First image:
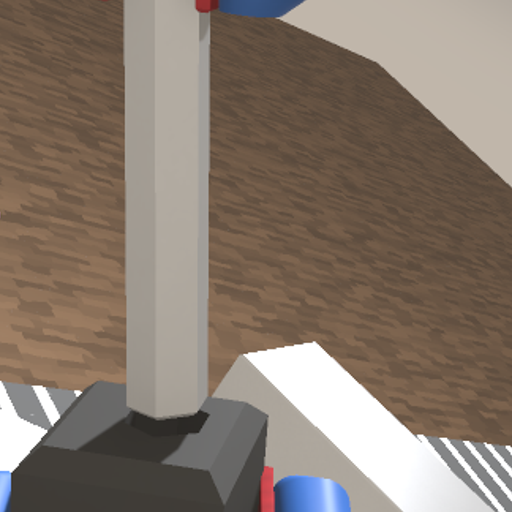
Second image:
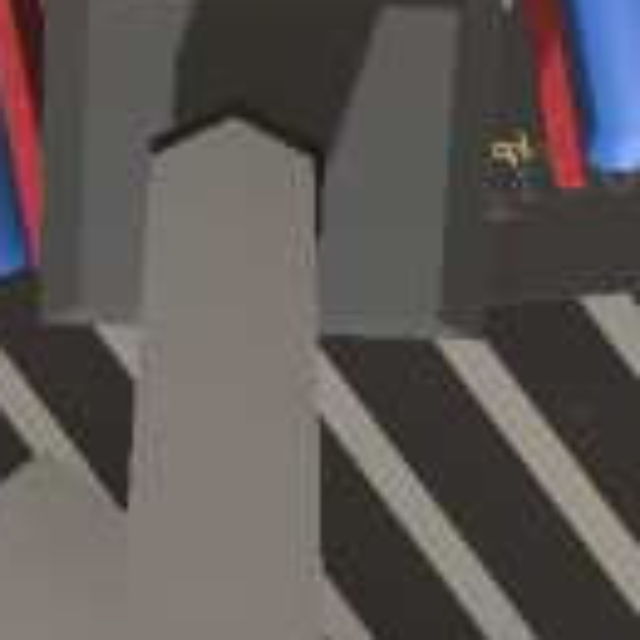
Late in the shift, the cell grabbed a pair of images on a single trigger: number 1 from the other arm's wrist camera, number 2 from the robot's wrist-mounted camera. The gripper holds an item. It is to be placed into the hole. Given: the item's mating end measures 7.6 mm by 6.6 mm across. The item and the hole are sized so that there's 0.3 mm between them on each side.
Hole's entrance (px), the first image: (166, 418)
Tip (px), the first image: (167, 405)
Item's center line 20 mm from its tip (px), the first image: (167, 194)
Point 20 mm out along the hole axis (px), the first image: (179, 210)
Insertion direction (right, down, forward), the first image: [-0.09, 0.97, 0.21]
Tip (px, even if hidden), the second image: (230, 194)
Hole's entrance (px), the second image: (236, 188)
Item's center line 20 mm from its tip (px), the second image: (224, 461)
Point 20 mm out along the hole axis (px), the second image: (195, 442)
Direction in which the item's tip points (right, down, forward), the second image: [-0.13, -0.37, 0.92]
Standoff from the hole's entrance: 1.4 mm
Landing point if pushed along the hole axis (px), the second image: (233, 177)
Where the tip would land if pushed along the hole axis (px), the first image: (166, 420)

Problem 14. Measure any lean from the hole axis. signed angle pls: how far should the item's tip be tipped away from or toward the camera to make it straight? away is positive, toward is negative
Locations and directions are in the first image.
+1.9°

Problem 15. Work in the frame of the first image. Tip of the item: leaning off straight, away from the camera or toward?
Toward

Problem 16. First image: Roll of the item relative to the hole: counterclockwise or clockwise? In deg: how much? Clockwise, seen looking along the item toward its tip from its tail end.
0.0°

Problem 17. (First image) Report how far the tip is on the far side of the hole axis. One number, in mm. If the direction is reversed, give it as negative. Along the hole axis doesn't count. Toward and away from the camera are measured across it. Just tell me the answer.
-0.5

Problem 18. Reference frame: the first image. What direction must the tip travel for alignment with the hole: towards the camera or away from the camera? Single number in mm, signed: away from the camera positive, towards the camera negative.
+0.5

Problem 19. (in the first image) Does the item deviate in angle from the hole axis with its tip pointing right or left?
Right

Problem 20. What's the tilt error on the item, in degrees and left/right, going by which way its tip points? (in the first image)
3.3° right
